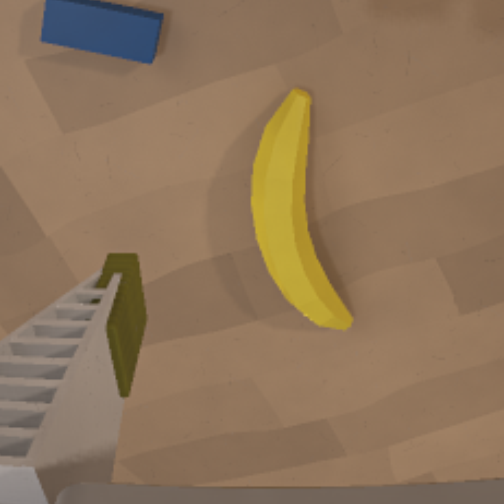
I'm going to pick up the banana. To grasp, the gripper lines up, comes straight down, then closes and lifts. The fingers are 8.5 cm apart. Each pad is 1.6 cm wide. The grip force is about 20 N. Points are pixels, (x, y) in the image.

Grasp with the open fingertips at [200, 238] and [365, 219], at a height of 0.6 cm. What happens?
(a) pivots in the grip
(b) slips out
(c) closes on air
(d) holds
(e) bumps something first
d
